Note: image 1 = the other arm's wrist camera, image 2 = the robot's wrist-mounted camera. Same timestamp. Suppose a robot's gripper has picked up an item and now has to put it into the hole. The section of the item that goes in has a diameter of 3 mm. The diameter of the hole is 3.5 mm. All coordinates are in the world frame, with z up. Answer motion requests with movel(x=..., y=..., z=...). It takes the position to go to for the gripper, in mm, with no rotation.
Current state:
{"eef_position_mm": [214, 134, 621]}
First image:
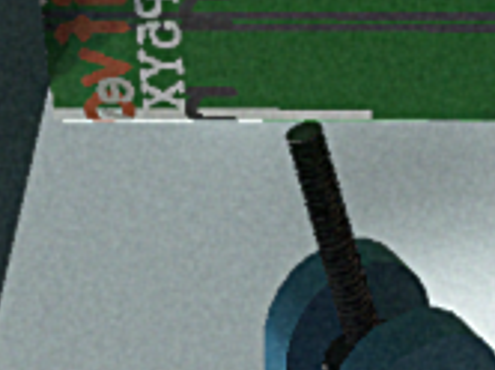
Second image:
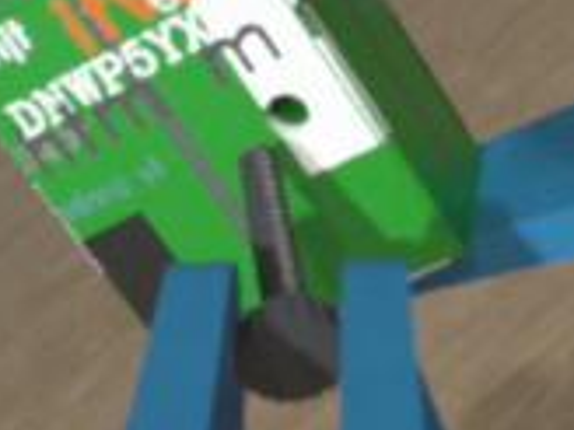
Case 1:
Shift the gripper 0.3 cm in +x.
movel(x=217, y=134, z=621)
